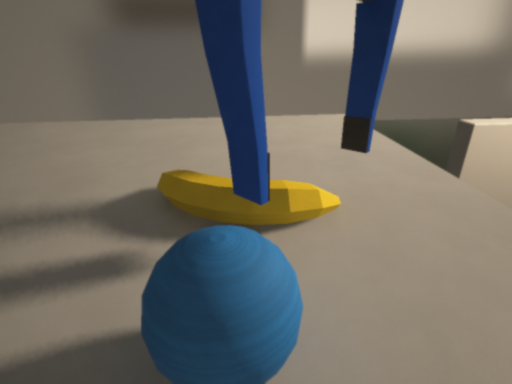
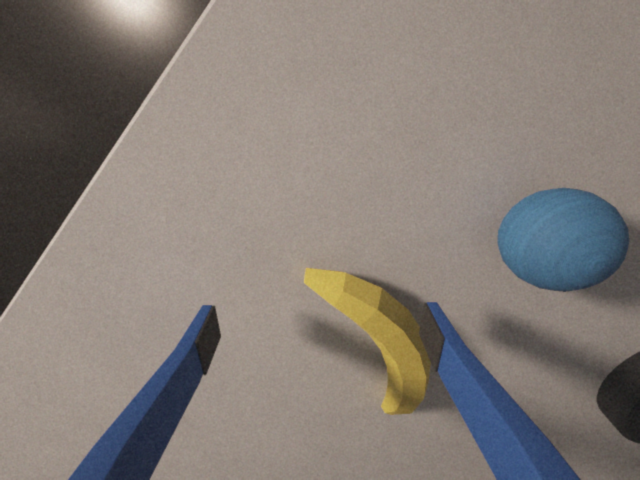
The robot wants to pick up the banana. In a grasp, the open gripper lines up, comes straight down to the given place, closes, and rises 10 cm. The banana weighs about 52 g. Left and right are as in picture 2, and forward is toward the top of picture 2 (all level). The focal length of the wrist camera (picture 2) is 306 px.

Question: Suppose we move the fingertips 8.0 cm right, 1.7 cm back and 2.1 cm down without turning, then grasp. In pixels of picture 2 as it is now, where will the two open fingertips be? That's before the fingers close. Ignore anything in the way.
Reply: [365, 318] and [537, 316]

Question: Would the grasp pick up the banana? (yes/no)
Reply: no
